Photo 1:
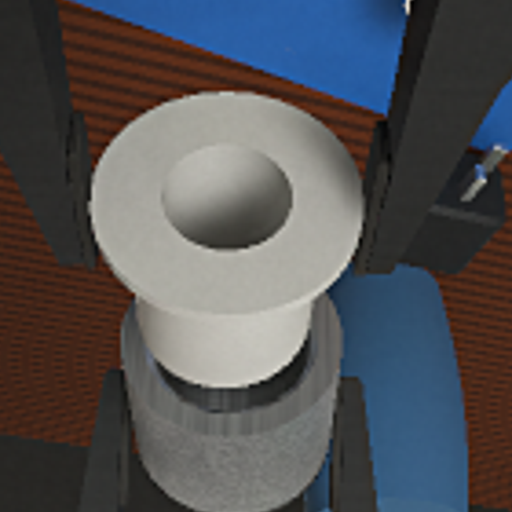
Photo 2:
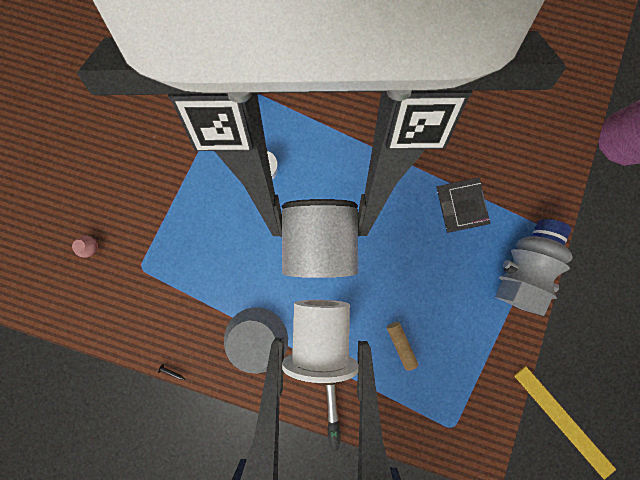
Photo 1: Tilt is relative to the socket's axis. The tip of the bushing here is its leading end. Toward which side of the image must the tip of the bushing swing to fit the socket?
Right

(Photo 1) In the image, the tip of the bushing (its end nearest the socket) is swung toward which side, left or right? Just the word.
left

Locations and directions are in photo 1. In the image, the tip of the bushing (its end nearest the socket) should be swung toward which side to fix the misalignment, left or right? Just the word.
right

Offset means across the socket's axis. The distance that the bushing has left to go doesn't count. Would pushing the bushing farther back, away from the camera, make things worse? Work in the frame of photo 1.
No

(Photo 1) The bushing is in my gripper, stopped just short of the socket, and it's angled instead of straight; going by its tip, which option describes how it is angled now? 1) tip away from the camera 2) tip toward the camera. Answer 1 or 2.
1

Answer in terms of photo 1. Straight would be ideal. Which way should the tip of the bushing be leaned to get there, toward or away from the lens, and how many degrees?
Toward the lens, 4°

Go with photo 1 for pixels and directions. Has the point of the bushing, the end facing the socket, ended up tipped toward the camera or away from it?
Away from it

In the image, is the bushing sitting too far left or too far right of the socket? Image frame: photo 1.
Left
